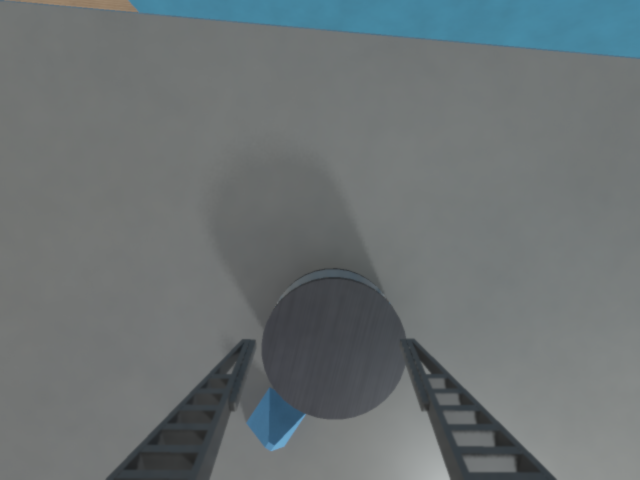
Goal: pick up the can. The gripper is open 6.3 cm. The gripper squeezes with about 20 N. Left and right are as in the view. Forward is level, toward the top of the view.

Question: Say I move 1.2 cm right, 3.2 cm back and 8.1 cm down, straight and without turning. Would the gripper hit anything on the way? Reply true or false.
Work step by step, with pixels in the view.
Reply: Path of the gripper's tip: (327, 342) to (344, 338)
Height above the table: 7.7 cm to -0.4 cm
After 4.6 cm, a finger hits the can at (396, 343).
Answer: true
